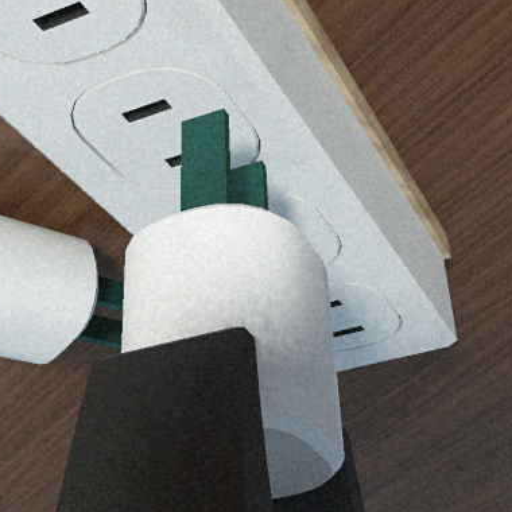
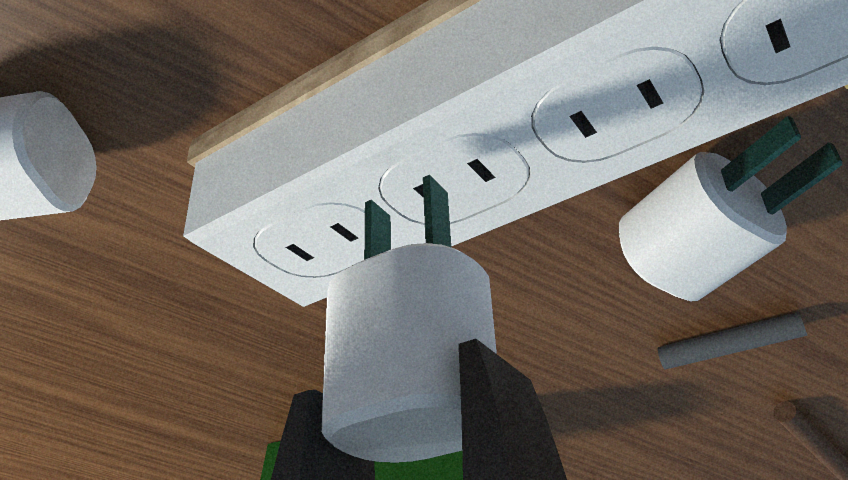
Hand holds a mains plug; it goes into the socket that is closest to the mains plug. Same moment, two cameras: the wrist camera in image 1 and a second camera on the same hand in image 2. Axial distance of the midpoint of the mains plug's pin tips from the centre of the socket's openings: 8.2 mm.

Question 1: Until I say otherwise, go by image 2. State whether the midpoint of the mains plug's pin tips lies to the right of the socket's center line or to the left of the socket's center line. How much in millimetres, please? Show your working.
Tip at (406, 195), socket at (454, 183)
Gap along the axis ≈ 8.2 mm
Pushed straight in, it lands at (404, 161)
Its miss has a component of 47.9 px left
Scale that way ≈ 5.12 px/mm
Offset = 47.9 / 5.12 = 9.4 mm
Answer: 9.4 mm left
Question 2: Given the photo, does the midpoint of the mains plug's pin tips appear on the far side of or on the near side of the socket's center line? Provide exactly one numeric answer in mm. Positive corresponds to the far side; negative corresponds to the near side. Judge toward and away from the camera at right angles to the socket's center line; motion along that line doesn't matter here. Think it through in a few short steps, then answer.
Image 2: tip at (406, 195), socket at (454, 183)
Image 1: tip at (224, 142), socket at (168, 134)
Let g be the gap along the axis, d the offset away from image 2's camera, and s the offset to the right in image 2
s ≈ -9.3 mm
In image 2 it looks 1.5 mm out along the axis: 0.78 g + 0.63 d + 0.03 s = 1.5
In image 1 it looks 7.8 mm across the axis (right is positive): -1.0 d - 0.04 s = 7.8
Solving: g = 8.3 mm, d = -7.4 mm
Answer: -7.4
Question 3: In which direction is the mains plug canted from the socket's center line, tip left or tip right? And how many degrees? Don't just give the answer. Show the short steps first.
Tip at (406, 195)
30 mm back along its center line: (410, 342)
If it were straight, that would be at (411, 341)
The difference has a component of 1.6 px left
At about 6.17 px/mm, that's 1.6 / 6.17 = 0.3 mm
Its back end leans asin(0.3 / 30) = 1° that way, so its tip points right
Answer: 1° right
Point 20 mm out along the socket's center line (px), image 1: (167, 250)
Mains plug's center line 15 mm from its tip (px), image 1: (227, 234)
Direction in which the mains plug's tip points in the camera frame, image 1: [-0.04, -0.83, 0.56]
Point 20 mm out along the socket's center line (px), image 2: (461, 267)
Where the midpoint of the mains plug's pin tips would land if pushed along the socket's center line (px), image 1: (223, 96)
